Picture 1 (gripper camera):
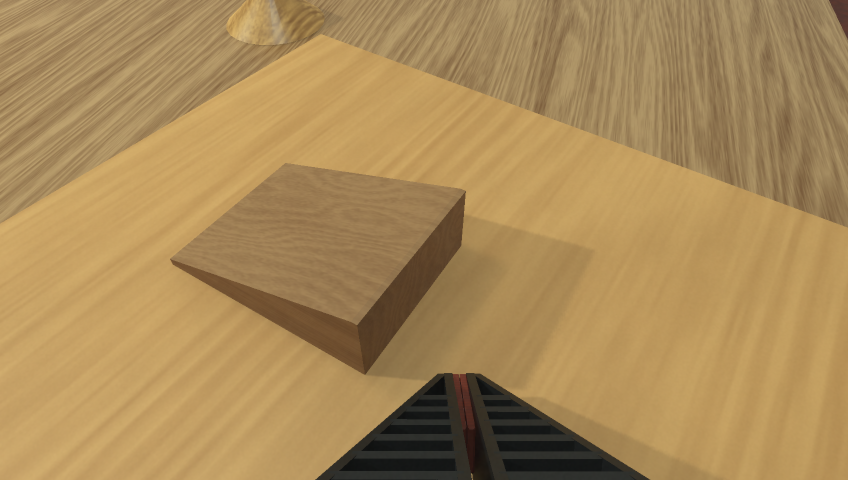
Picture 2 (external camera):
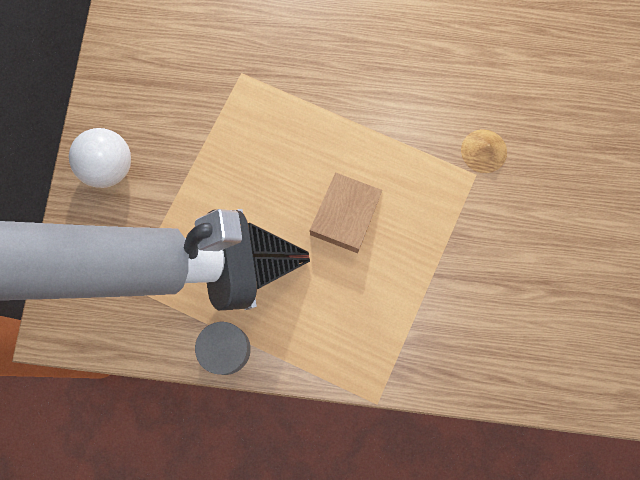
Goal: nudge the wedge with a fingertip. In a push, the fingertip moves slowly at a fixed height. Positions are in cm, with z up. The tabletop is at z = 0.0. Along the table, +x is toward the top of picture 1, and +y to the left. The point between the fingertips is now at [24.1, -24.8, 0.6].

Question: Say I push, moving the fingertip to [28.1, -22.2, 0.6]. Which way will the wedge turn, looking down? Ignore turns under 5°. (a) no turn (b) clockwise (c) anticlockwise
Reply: a

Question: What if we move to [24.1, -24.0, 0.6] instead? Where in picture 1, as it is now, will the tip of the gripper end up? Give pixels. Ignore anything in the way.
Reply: [427, 392]

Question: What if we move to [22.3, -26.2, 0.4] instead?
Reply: [514, 461]

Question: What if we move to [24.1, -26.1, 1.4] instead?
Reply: [508, 377]

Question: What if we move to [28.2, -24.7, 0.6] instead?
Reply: [447, 272]

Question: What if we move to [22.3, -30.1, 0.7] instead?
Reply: [670, 455]
